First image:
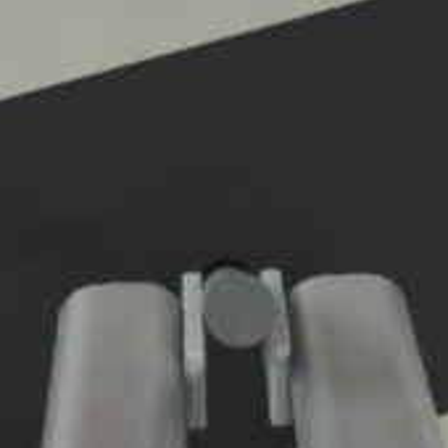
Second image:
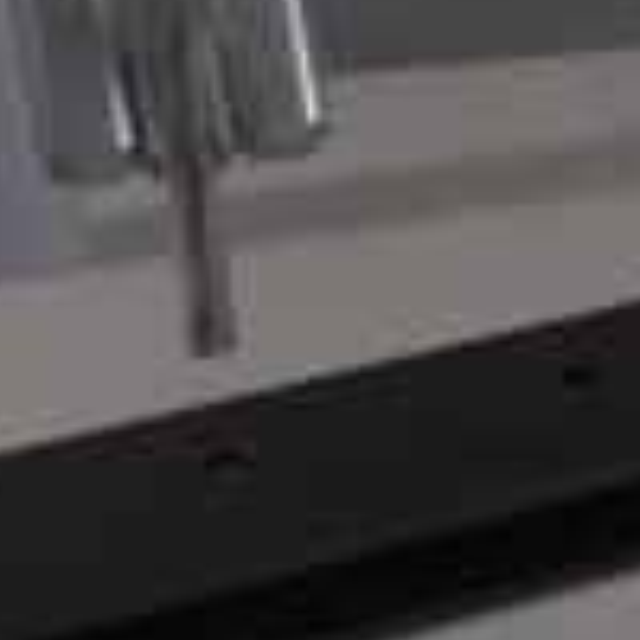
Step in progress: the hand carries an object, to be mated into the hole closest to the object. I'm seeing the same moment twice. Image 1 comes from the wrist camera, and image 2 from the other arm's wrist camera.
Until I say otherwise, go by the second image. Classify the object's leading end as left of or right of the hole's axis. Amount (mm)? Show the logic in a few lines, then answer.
Leading end at (212, 348), hole at (225, 461)
Gap along the axis ≈ 15.0 mm
Pushed straight in, it lands at (224, 461)
Its miss has a component of 0.3 px left
Scale that way ≈ 7.7 px/mm
Offset = 0.3 / 7.7 = 0.0 mm
Answer: 0.0 mm
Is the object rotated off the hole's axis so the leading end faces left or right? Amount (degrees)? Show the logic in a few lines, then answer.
Leading end at (212, 348)
30 mm back along its center line: (183, 104)
If it were straight, that would be at (184, 103)
The difference has a component of 0.9 px left
At about 8.4 px/mm, that's 0.9 / 8.4 = 0.1 mm
Its back end leans asin(0.1 / 30) = 0° that way
Answer: 0 degrees
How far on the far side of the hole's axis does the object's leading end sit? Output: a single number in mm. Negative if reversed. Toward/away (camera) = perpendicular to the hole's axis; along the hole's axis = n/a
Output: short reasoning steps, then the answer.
Leading end at (212, 348), hole at (225, 461)
Gap along the axis ≈ 15.0 mm
Pushed straight in, it lands at (224, 461)
Its miss has a component of 0.8 px away from the camera
Scale that way ≈ 2.7 px/mm
Offset = 0.8 / 2.7 = 0.3 mm
Answer: +0.3
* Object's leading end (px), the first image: (228, 294)
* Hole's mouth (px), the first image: (226, 289)
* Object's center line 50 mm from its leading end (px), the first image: (239, 309)
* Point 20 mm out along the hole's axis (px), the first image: (228, 292)
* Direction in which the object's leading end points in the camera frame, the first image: [-0.04, 0.17, 0.98]
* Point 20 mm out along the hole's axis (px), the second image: (208, 310)
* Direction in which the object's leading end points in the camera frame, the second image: [0.10, 0.86, 0.49]
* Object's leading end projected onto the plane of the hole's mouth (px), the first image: (226, 291)
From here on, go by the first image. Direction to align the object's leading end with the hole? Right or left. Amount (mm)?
0.0 mm
